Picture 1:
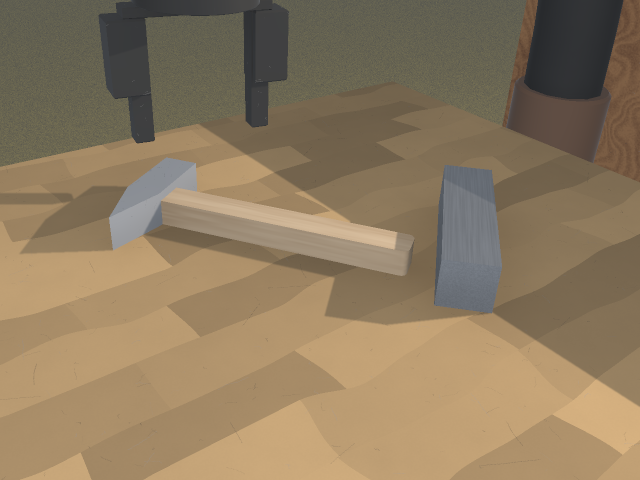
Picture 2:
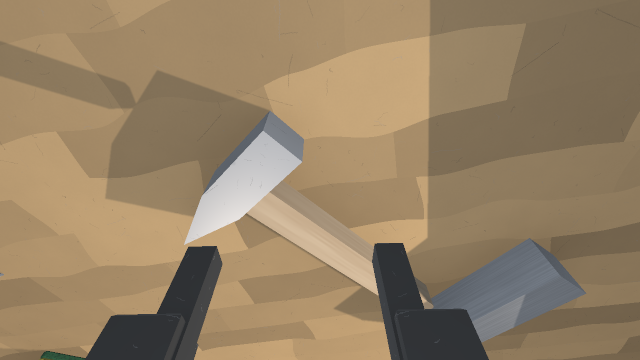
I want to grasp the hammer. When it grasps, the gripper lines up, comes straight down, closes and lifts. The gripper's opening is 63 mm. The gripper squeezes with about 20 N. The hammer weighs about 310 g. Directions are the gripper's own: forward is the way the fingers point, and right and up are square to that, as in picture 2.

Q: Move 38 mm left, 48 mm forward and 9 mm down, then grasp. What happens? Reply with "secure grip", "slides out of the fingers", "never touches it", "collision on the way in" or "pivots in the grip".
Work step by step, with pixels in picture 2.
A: Open fingertips: (180, 198) and (290, 196)
Their height above the table: 6 mm
Way in: a finger hits the hammer at (291, 214).
Answer: collision on the way in
